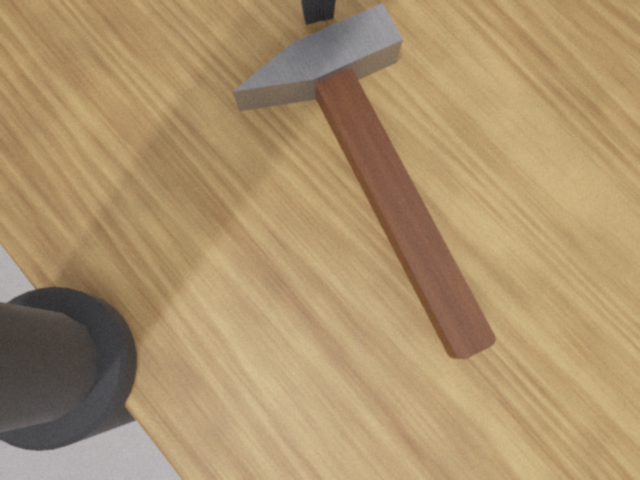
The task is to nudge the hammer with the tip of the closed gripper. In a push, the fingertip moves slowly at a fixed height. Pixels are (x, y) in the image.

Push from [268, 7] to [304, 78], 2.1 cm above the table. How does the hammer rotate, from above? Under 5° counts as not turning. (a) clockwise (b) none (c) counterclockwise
c
